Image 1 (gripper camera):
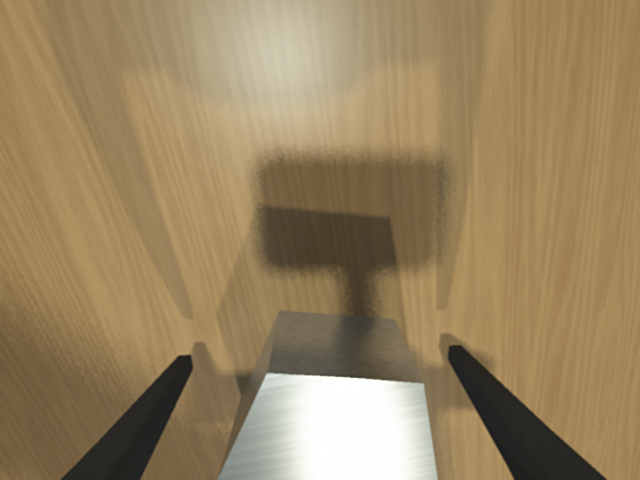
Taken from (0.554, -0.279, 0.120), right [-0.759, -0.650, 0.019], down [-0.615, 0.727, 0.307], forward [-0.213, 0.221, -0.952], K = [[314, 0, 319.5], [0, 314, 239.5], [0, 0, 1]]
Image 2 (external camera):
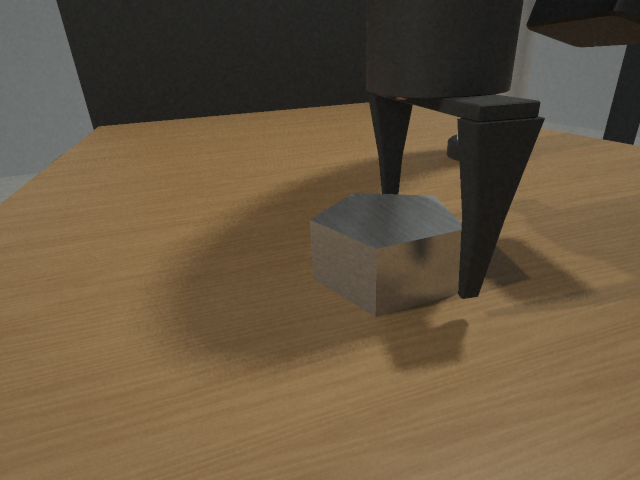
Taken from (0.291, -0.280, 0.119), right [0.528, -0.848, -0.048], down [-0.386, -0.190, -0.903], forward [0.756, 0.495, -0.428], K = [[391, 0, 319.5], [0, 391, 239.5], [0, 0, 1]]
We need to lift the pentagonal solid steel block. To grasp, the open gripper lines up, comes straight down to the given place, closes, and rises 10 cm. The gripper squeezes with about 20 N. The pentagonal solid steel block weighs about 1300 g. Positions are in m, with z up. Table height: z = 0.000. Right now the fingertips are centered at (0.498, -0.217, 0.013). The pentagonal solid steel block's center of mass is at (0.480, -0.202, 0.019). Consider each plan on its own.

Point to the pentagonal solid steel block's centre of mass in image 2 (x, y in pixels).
(386, 245)

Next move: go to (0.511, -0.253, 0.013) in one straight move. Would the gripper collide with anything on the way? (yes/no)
no

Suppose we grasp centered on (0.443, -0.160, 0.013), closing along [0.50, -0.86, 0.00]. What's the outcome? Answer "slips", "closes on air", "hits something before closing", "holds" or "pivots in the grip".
hits something before closing
